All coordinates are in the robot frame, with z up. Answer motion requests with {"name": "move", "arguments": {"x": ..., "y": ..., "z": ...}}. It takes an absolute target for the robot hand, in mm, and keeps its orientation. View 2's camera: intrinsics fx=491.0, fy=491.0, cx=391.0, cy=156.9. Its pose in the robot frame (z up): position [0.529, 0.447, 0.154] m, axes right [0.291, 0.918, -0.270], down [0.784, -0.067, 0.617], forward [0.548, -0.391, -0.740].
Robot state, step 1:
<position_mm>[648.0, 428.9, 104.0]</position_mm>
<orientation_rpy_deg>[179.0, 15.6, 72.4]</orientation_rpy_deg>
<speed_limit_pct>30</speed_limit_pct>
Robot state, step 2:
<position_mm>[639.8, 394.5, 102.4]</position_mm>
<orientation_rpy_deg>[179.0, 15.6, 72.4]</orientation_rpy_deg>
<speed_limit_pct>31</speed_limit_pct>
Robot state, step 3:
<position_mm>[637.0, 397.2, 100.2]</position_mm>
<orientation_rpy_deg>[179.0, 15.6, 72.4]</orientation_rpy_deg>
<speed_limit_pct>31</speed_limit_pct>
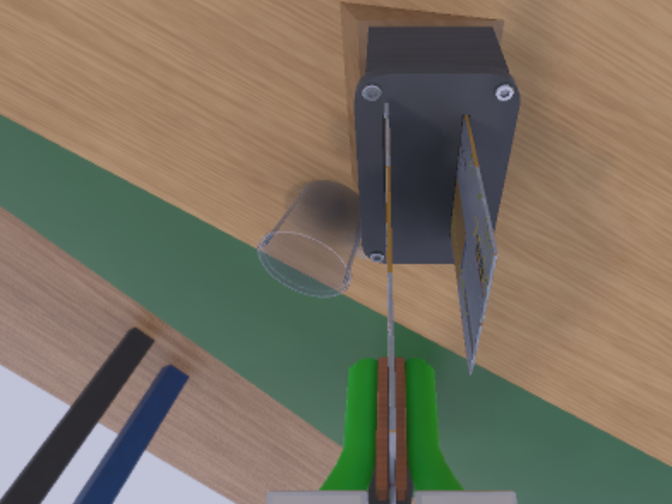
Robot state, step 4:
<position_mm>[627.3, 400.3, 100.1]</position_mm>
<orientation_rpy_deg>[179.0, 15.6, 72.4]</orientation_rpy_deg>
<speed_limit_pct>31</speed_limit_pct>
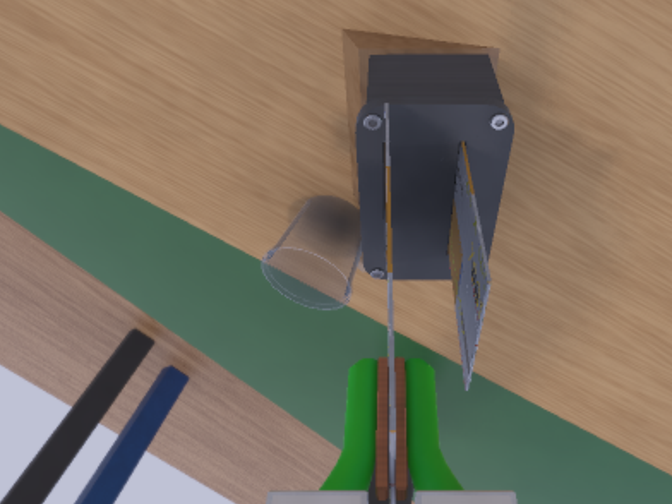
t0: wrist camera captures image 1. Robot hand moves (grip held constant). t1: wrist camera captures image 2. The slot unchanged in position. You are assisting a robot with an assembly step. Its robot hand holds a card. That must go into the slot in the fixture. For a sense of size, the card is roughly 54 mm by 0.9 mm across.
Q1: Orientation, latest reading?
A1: [179.0, 15.6, 72.4]
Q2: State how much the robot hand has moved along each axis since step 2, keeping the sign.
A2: [-12.5, 5.8, -2.3]
